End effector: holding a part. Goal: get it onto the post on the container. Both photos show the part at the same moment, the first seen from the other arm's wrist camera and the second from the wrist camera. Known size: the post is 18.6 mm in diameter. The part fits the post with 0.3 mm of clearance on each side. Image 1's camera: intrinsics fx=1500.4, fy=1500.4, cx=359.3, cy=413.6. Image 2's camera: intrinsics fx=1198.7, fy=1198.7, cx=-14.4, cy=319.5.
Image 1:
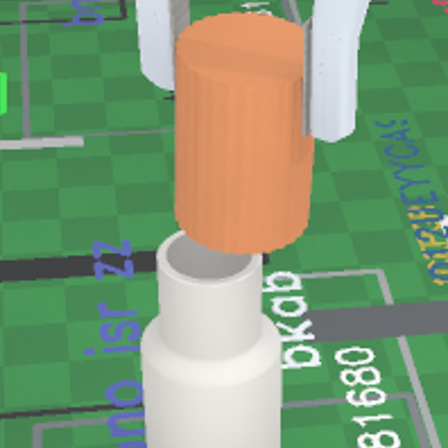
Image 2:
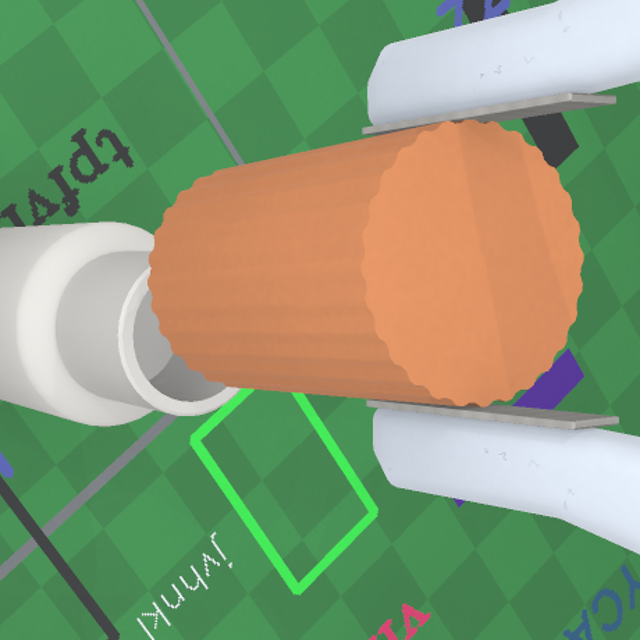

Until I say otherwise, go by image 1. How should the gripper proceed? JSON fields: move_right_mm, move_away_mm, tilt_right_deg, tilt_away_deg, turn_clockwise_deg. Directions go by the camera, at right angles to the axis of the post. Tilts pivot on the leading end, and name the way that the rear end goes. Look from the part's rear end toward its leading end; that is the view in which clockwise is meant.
{"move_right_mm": -5.7, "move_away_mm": 3.0, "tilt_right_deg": -2, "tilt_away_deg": 2, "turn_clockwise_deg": 0}
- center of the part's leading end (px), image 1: (241, 214)
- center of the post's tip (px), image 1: (209, 254)
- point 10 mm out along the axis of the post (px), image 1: (208, 206)
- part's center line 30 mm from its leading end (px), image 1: (248, 58)
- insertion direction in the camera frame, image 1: [-0.05, 0.75, 0.66]
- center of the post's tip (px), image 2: (193, 334)
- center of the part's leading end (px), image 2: (243, 277)
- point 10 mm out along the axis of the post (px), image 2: (244, 339)
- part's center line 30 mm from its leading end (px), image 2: (460, 263)
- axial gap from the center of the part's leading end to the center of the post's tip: 10.4 mm
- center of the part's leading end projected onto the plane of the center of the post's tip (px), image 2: (190, 276)
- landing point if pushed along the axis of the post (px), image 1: (242, 263)
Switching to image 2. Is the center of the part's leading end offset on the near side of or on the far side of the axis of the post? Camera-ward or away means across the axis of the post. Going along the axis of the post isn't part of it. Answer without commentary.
near side
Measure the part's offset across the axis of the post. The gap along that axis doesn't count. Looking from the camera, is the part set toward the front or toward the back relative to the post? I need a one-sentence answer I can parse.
It is set toward the front.
